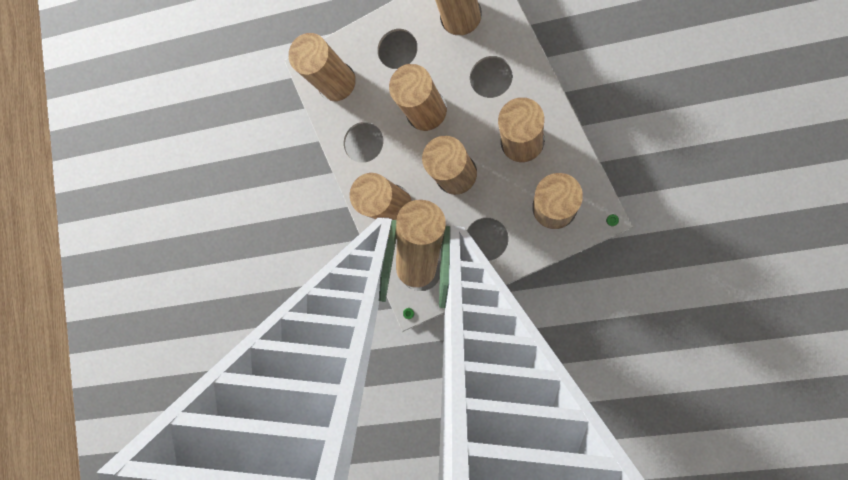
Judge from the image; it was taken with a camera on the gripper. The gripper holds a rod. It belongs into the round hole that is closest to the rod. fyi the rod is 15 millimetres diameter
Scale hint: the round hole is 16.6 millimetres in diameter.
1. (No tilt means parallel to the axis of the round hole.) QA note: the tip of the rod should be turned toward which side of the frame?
Right
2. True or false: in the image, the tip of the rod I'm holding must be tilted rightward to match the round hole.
True
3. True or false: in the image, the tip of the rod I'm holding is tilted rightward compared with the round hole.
False
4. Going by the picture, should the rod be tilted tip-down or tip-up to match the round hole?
tip-up
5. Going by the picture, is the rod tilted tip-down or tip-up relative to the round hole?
tip-down
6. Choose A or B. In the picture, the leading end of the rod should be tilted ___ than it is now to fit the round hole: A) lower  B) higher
B
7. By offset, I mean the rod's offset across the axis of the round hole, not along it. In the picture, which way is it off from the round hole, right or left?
left
